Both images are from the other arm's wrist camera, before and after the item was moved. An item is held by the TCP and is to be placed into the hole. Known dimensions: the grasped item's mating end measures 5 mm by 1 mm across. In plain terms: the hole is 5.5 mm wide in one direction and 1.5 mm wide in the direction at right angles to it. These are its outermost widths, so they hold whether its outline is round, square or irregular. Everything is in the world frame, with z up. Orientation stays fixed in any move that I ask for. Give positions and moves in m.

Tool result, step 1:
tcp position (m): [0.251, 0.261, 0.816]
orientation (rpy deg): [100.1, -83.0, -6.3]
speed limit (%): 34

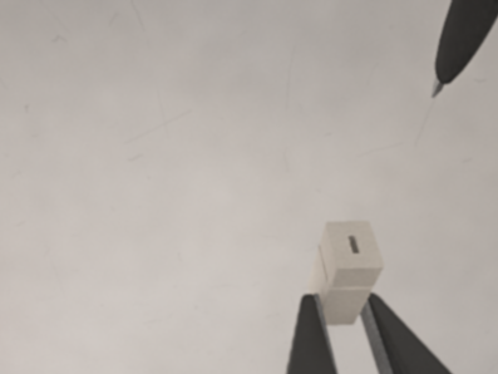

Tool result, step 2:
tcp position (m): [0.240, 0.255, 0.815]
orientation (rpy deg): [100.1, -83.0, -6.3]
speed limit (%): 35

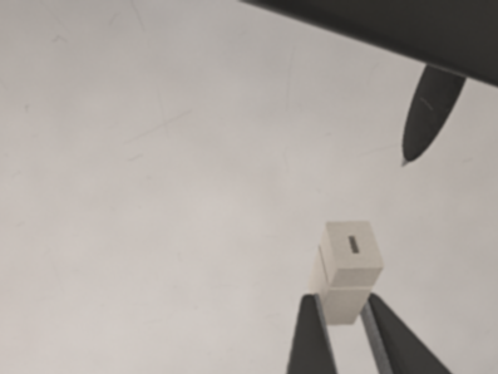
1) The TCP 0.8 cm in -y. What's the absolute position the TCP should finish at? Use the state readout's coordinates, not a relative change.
[0.240, 0.247, 0.815]
